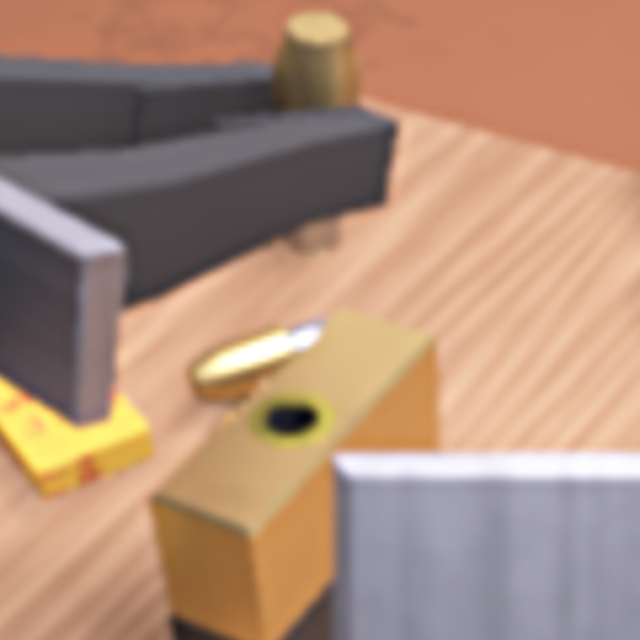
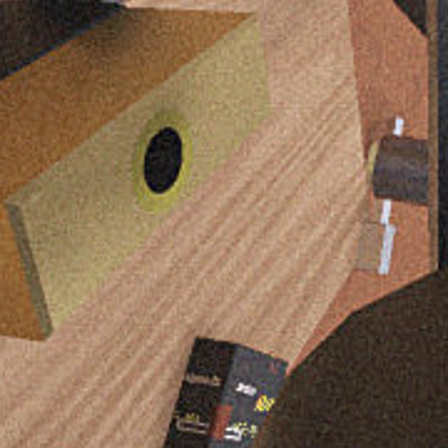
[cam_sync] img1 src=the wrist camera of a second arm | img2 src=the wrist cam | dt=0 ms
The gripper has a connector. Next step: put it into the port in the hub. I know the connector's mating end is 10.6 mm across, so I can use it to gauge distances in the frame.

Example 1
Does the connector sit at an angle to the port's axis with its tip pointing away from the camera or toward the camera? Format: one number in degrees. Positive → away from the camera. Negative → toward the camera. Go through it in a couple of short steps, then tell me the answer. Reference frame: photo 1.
If it were straight, the connector would be seen about 58° from end-on
It's seen about 57° from end-on
Its rear end leans 58 - 57 = 1° toward the camera, so its tip points away from the camera
Answer: 1
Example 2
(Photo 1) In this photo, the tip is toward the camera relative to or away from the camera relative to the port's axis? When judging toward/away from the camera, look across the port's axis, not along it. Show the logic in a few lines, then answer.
Photo 1: tip at (311, 245), port at (291, 419)
Photo 2: tip at (373, 164), port at (163, 160)
Let g be the gap along the axis, d the offset away from photo 1's camera, and s the offset to the right in photo 1
s ≈ 6.6 mm
In photo 1 it looks 29.3 mm out along the axis: 0.79 g + 0.61 d - 0.01 s = 29.3
In photo 2 it looks -2.6 mm across the axis (down is positive): -0.94 d + 0.35 s = -2.6
Solving: g = 33.1 mm, d = 5.2 mm
Answer: away
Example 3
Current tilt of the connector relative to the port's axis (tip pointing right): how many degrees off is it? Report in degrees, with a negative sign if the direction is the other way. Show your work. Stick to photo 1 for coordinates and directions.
Tip at (311, 245)
30 mm back along its center line: (316, 82)
If it were straight, that would be at (296, 79)
The difference has a component of 18.9 px right
At about 6.28 px/mm, that's 18.9 / 6.28 = 3.0 mm
Its rear end leans asin(3.0 / 30) = 6° that way, so its tip points left
Answer: -6
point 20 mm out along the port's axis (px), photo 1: (281, 329)
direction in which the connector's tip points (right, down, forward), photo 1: [-0.08, 0.65, 0.75]
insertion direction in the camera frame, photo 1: [0.03, 0.67, 0.74]
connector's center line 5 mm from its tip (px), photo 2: (402, 169)
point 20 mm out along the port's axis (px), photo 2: (274, 171)
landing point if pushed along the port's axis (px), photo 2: (193, 147)
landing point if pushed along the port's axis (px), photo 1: (324, 399)
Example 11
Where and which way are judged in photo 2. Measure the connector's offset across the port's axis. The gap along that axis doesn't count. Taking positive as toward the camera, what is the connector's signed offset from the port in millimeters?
-8.0 mm
